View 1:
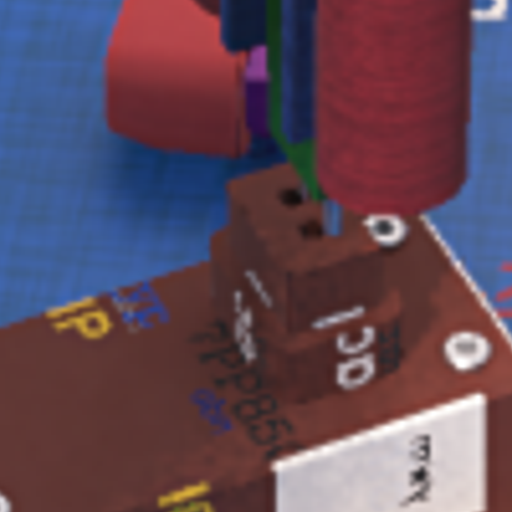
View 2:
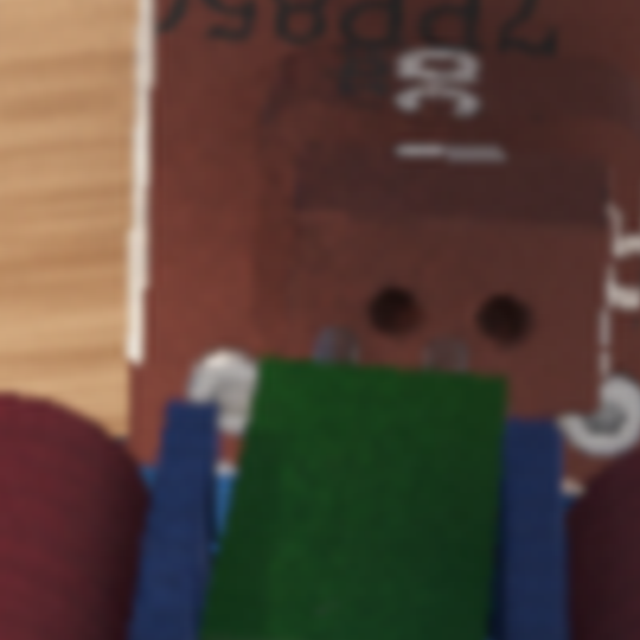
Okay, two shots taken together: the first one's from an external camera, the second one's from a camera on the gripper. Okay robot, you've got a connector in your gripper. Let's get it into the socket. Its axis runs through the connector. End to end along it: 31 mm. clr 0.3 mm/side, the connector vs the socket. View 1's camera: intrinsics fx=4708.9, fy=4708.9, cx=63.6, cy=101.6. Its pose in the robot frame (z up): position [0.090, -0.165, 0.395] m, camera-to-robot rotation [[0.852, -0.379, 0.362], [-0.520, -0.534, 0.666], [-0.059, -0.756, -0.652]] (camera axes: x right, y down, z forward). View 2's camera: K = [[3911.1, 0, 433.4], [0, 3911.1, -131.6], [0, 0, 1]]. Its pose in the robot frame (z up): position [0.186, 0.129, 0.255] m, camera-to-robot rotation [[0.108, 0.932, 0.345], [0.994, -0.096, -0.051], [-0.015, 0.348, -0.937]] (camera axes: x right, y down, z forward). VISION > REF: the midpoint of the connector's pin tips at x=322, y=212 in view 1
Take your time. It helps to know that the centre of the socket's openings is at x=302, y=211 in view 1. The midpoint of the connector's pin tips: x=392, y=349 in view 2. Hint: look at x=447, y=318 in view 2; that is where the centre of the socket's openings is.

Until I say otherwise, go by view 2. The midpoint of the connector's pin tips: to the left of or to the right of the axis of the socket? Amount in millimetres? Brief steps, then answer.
Tip at x=392, y=349, socket at x=447, y=318
Gap along the axis ≈ 1.6 mm
Pushed straight in, it lands at x=393, y=334
Its miss has a component of 53.6 px to the left
Scale that way ≈ 21.39 px/mm
Offset = 53.6 / 21.39 = 2.5 mm
So: left, 2.5 mm

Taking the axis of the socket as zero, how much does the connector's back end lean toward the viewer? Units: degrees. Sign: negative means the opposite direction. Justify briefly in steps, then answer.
Tip at x=392, y=349
20 mm back along its center line: x=358, y=571
If it were straight, that would be at x=380, y=572
The difference has a component of 0.4 px toward the viewer
At about 21.01 px/mm, that's 0.4 / 21.01 = 0.0 mm
Its back end leans asin(0.0 / 20) = 0° that way
So: 0
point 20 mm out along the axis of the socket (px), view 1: x=296, y=52
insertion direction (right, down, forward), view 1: [0.06, 0.76, 0.65]
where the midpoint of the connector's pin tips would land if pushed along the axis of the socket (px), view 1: x=322, y=224
